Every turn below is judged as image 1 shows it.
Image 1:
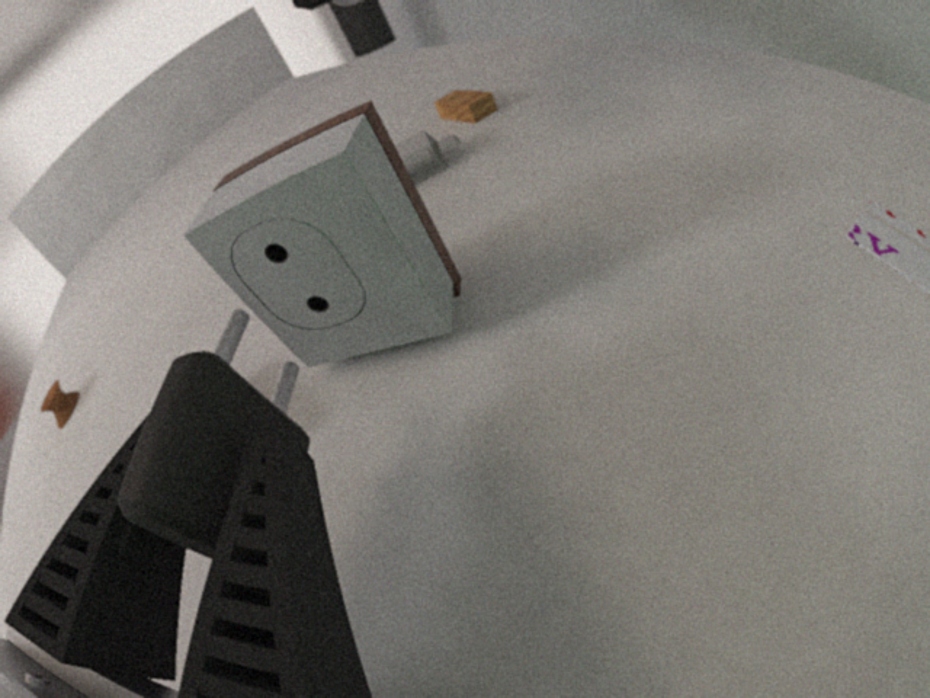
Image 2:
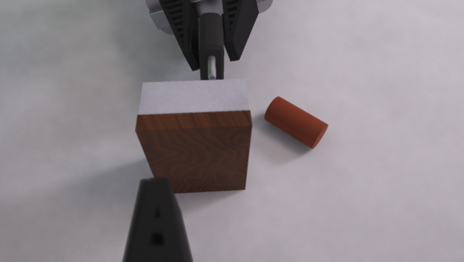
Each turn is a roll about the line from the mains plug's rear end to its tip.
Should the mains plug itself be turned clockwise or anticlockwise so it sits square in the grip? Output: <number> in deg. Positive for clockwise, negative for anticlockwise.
17
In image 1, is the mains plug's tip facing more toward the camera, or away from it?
away
